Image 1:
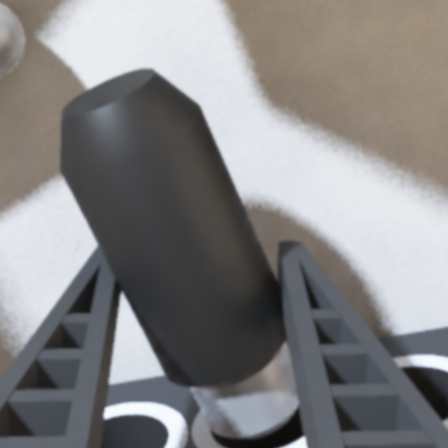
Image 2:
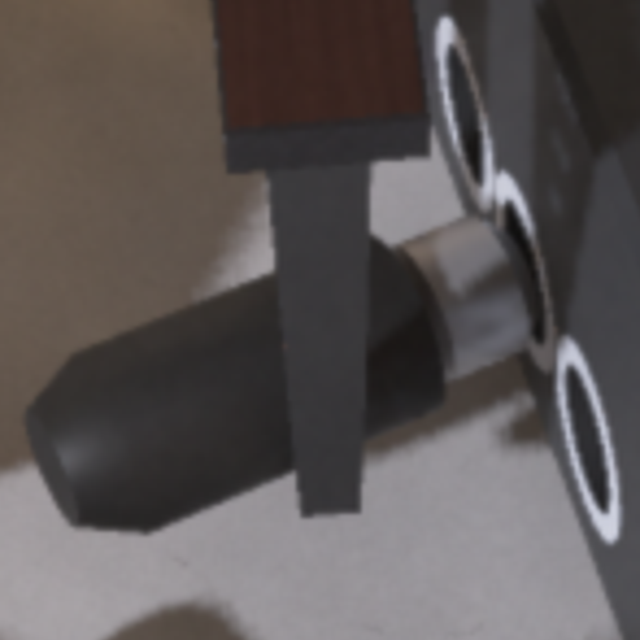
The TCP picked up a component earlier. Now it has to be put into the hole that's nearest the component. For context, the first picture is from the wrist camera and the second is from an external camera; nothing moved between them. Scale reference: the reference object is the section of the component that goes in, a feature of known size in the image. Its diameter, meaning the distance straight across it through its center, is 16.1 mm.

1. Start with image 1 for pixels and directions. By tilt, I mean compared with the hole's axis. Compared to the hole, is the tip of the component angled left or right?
Right.
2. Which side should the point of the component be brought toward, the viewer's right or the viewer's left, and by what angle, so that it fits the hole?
The viewer's left, 11.9°
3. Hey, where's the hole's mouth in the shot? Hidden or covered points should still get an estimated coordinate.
(263, 420)
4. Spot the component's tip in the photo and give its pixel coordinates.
(261, 414)
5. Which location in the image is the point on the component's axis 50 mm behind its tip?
(126, 130)
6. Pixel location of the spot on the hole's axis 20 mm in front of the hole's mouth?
(240, 309)
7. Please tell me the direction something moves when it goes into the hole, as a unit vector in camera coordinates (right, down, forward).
[0.20, 0.89, 0.41]
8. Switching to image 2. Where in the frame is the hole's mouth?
(524, 272)
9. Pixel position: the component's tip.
(513, 274)
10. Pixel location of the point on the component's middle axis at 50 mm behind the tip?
(101, 447)
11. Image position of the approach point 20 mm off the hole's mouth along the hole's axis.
(350, 312)
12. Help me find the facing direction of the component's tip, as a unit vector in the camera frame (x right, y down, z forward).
[0.88, -0.37, 0.30]
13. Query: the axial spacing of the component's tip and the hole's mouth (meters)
0.0013 m
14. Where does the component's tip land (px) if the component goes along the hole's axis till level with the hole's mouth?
(525, 271)
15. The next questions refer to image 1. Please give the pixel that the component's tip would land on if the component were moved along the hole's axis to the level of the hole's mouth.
(262, 421)
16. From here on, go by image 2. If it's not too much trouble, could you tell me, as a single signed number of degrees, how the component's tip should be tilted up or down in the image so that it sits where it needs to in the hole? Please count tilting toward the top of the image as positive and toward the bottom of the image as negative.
-9.3°
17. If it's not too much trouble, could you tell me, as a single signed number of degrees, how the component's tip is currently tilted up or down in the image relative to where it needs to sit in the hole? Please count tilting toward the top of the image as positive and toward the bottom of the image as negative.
+9.3°
